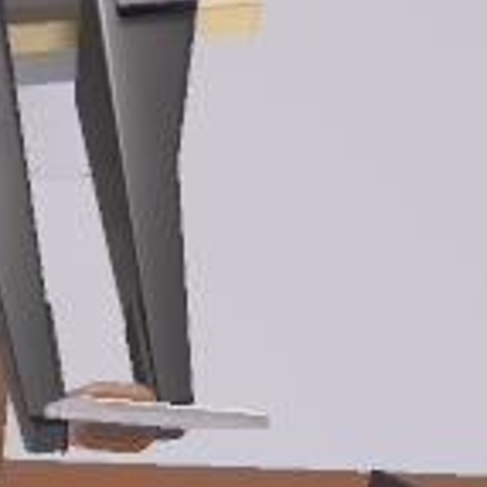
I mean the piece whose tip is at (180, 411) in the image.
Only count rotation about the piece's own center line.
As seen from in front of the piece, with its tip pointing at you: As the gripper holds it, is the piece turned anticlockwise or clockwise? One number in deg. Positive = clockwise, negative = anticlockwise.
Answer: 11

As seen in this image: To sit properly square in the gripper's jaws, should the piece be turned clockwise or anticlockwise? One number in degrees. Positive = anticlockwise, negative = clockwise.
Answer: 11

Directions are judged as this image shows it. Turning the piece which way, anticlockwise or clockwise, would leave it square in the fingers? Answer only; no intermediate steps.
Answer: anticlockwise

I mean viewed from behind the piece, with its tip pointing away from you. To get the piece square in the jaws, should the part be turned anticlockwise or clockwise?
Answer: clockwise
